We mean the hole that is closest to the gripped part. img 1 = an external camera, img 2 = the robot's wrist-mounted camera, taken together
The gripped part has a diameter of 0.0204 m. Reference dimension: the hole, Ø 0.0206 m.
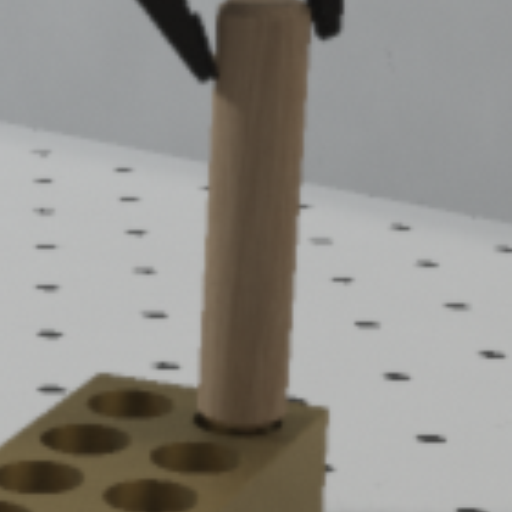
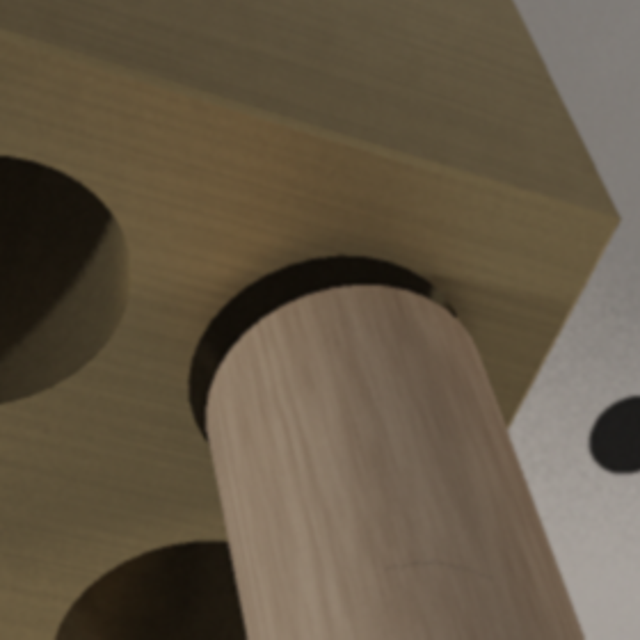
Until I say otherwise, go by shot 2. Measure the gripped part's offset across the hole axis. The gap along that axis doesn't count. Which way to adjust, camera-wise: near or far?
Near.
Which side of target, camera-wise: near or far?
Far.
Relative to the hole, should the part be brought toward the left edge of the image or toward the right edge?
It should be brought toward the left edge.
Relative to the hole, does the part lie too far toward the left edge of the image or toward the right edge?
It lies too far toward the right edge.
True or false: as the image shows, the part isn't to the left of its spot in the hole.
True
